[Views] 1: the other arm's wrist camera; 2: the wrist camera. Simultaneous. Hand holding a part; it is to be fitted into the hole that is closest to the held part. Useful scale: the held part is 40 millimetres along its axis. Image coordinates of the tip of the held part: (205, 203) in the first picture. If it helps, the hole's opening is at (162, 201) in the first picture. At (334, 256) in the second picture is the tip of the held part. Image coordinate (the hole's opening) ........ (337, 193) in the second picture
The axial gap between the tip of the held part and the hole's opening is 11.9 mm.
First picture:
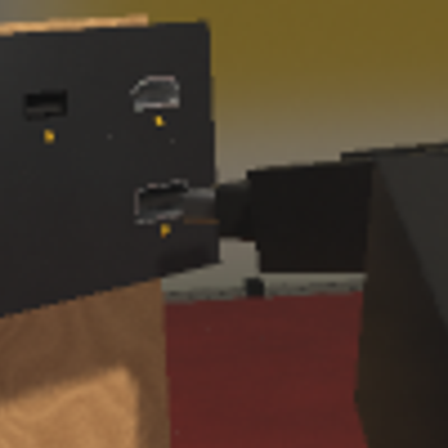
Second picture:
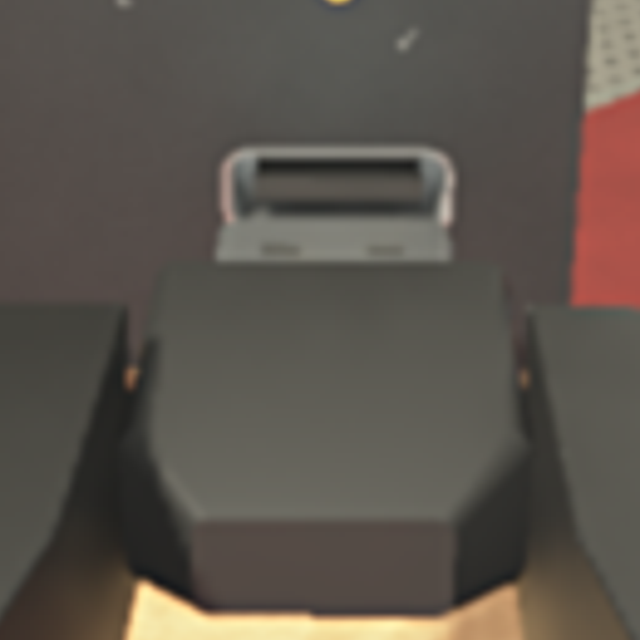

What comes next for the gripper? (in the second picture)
It's lined up and straight, so slide it straight in.
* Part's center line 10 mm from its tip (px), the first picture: (243, 204)
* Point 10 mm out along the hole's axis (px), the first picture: (198, 203)
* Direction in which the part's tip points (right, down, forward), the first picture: [-0.73, -0.02, 0.68]
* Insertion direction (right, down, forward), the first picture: [-0.73, -0.02, 0.68]
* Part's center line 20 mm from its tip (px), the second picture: (329, 392)
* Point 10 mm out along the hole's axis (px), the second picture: (335, 247)
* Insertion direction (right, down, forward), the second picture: [0.01, -0.47, 0.88]
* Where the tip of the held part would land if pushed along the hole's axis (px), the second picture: (336, 191)
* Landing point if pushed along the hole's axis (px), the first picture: (161, 200)
